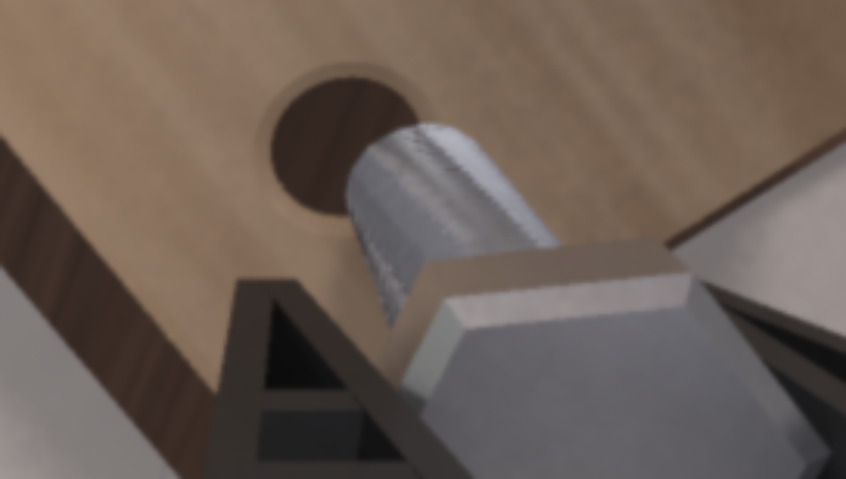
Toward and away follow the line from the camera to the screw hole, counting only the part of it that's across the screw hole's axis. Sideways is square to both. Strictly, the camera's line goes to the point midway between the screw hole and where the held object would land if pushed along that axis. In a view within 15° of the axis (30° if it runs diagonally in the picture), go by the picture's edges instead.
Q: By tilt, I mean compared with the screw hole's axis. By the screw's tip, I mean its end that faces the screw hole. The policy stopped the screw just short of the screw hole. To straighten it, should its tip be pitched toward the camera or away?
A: Its tip should be pitched toward the camera.
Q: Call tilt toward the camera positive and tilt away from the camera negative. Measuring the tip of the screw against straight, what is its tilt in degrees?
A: -6°
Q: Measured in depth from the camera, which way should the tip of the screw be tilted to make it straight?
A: Toward the camera
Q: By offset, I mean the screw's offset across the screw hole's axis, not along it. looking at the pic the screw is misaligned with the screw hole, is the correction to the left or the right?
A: to the left
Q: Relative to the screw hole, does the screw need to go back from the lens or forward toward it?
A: Forward toward the lens, 4.3 mm.
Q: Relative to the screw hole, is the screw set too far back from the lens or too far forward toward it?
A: Too far back from the lens, 4.3 mm.
